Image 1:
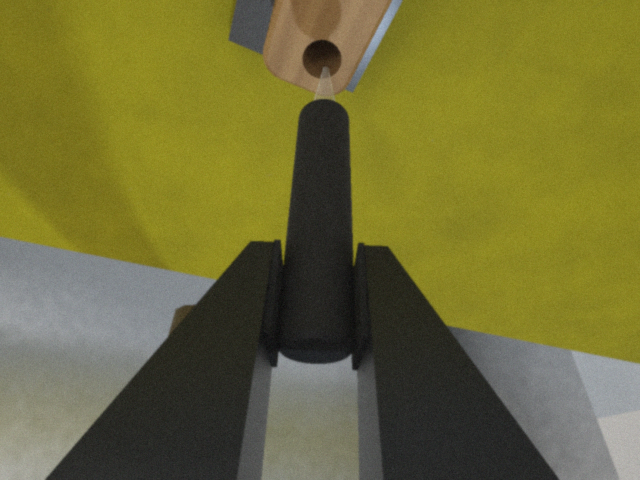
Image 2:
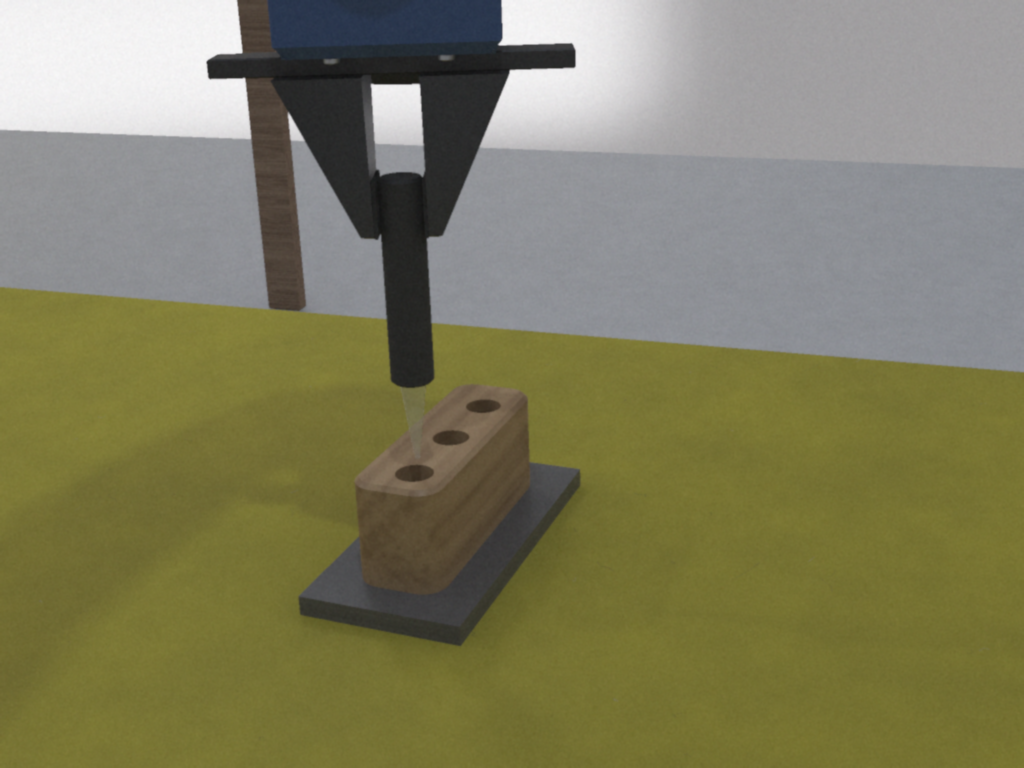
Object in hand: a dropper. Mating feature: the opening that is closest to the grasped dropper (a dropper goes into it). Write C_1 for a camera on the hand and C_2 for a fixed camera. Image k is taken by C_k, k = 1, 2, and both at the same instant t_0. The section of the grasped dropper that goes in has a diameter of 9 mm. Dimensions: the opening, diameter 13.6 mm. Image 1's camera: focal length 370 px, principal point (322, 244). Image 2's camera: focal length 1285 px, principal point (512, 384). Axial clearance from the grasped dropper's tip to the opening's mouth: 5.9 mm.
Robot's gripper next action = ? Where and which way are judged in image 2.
It's lined up and straight, so slide it straight in.
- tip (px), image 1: (325, 69)
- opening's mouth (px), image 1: (322, 60)
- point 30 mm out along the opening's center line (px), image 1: (319, 111)
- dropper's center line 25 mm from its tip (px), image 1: (324, 113)
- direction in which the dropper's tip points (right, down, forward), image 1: [0.02, -0.80, 0.59]
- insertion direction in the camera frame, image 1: [0.03, -0.81, 0.59]
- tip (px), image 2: (417, 457)
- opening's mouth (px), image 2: (414, 473)
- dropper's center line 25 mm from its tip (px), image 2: (413, 390)
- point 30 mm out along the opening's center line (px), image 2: (409, 392)
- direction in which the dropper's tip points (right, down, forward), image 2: [0.03, 0.93, 0.37]
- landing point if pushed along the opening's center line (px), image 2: (418, 473)
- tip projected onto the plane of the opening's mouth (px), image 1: (326, 60)
